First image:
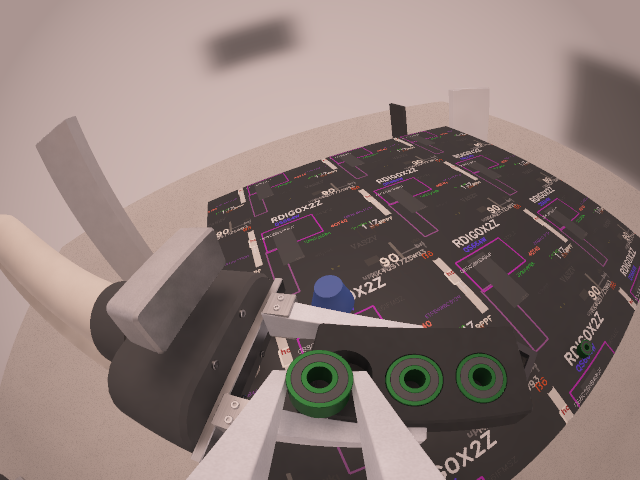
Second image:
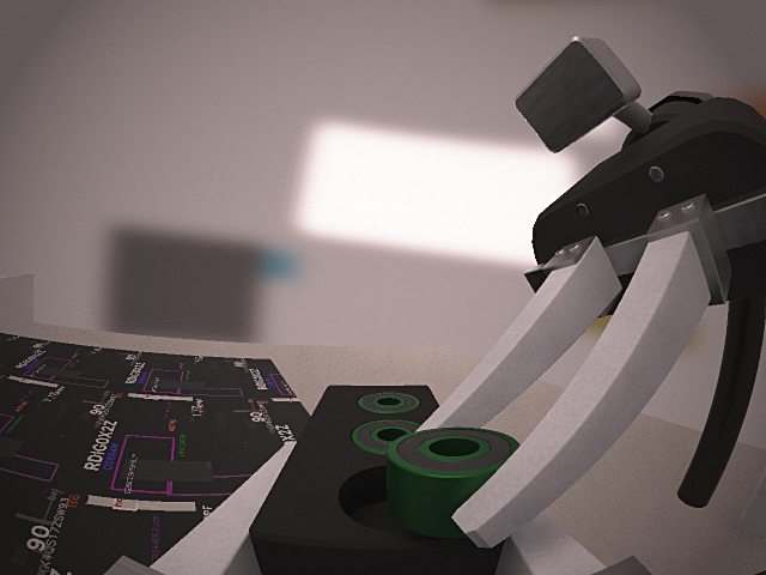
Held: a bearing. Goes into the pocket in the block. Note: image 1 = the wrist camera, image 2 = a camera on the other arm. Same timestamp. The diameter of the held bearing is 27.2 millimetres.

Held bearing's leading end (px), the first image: (319, 390)
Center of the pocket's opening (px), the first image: (342, 374)
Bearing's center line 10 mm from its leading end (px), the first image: (319, 380)
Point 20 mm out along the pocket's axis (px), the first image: (340, 352)
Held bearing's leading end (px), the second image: (451, 501)
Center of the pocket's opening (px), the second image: (398, 493)
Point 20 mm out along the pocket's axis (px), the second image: (400, 419)
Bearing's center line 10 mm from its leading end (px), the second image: (453, 460)
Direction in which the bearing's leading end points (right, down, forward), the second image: [0.02, 0.99, -0.12]
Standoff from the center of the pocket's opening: 3.2 mm
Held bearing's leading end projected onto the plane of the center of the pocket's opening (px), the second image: (450, 512)
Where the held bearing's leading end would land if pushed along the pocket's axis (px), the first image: (320, 392)

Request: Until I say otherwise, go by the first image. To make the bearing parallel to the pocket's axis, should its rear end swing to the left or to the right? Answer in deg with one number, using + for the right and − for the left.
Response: -7

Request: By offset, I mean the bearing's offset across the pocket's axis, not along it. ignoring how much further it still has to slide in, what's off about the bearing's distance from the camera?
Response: it's too close

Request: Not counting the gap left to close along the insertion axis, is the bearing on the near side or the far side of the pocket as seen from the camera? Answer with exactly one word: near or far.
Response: near

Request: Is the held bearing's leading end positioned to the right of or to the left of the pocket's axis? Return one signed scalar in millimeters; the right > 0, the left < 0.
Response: -11.5

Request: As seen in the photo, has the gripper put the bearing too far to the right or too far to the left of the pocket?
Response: It has put it too far to the left.

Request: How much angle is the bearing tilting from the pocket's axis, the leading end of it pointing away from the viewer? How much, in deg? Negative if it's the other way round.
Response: +1

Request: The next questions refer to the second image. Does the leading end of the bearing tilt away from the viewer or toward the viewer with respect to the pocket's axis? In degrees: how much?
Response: 7° toward

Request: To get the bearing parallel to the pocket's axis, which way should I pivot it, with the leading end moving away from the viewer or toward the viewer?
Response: Away
